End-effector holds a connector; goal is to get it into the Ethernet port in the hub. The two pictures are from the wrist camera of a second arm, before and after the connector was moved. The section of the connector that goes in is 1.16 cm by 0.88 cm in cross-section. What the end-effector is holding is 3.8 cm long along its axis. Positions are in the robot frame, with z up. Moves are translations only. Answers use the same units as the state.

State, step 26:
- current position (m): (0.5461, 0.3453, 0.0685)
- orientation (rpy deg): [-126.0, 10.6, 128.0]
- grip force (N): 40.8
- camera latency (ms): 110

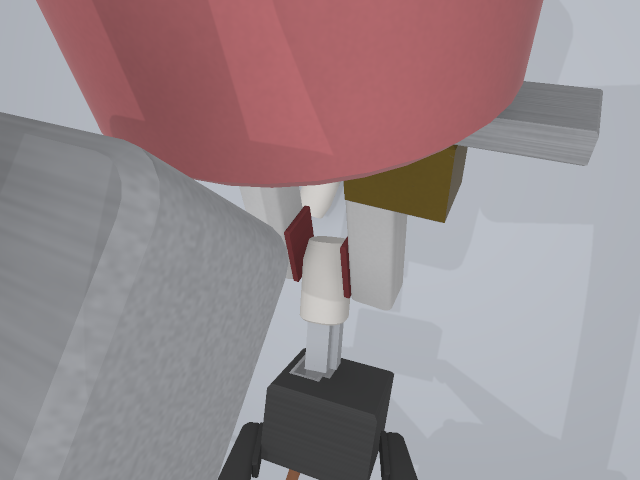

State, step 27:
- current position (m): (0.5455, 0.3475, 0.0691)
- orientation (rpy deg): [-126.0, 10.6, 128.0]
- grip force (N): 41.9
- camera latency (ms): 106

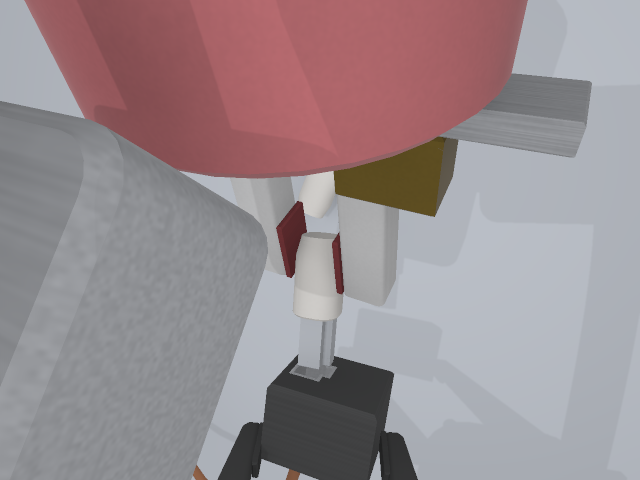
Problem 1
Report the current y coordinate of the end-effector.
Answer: 0.3475
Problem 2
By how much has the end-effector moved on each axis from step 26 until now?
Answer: (-0.0006, 0.0022, 0.0006)
